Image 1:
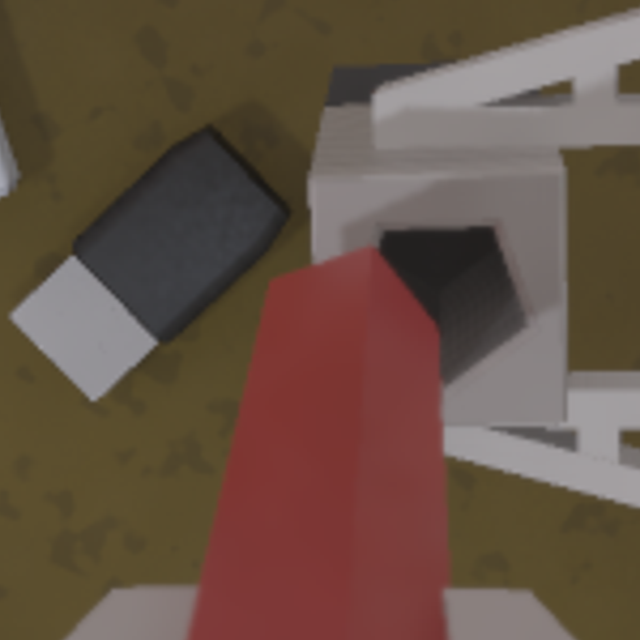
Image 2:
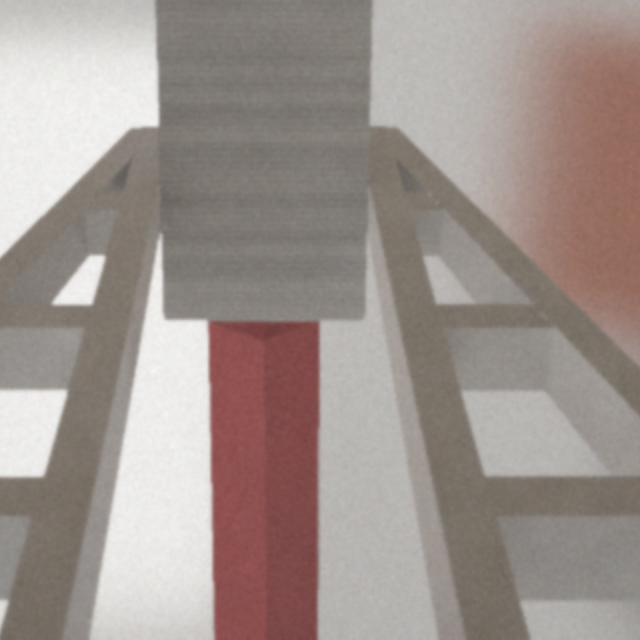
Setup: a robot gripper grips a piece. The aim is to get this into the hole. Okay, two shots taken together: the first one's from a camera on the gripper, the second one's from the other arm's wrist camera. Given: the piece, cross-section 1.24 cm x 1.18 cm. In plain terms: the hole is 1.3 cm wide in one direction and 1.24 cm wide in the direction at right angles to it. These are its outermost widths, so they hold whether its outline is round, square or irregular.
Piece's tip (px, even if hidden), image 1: (346, 326)
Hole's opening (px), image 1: (440, 303)
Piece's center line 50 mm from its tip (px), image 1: (322, 585)
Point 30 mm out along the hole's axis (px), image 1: (446, 424)
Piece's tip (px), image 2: (263, 304)
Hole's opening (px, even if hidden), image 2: (263, 281)
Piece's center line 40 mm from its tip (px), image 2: (265, 611)
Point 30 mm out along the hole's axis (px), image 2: (263, 532)
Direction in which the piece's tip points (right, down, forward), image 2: [-0.01, -0.97, -0.23]
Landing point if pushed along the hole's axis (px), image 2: (263, 255)
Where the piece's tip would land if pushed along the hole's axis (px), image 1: (348, 306)

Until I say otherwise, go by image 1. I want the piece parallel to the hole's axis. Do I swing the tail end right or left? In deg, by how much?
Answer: 0°

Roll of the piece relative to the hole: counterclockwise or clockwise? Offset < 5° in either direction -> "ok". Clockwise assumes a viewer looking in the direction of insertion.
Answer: Counterclockwise
